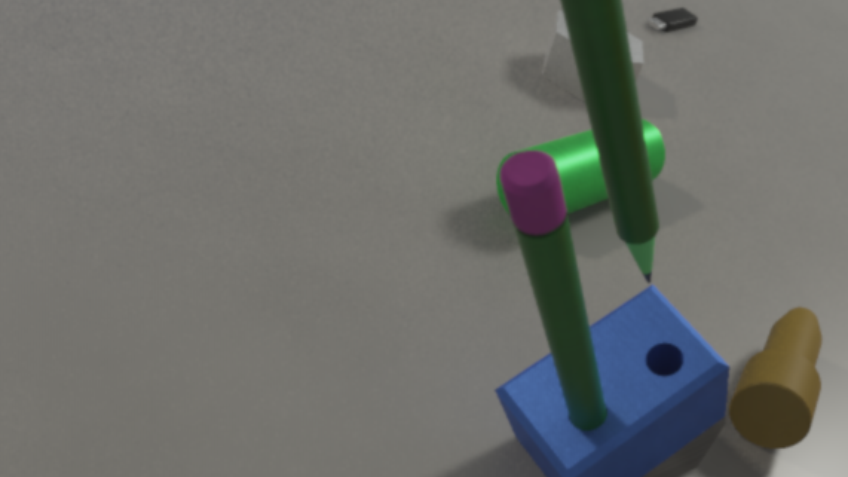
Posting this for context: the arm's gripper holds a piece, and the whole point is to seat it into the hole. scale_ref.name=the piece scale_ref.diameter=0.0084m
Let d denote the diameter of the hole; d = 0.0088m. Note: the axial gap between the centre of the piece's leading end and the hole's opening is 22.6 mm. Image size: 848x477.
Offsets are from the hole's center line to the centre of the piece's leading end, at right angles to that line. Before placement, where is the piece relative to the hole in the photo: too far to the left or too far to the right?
It's too far to the left.
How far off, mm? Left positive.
2.4 mm
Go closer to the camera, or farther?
Closer.
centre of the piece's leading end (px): [648, 281]
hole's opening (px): [664, 359]
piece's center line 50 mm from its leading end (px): [613, 106]
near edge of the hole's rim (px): [665, 376]
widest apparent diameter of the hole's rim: 38 px
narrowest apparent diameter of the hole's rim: 34 px
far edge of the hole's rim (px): [663, 342]
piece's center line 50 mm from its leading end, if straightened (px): [635, 103]
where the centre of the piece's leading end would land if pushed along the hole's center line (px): [652, 336]
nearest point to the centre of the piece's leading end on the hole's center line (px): [661, 306]
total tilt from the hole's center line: 4°
